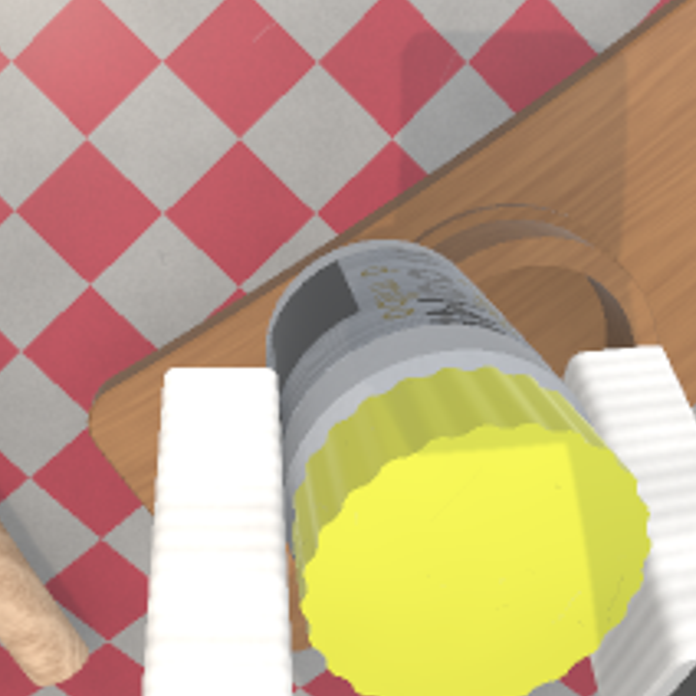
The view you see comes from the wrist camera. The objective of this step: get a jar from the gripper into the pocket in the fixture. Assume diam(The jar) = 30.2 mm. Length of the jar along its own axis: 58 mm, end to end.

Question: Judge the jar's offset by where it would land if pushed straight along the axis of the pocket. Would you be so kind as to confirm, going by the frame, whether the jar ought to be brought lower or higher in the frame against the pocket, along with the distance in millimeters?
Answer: Lower, 10 mm

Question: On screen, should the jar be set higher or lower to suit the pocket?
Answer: lower

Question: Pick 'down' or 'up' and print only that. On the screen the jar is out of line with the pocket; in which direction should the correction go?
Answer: down

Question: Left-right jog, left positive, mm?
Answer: -25 mm
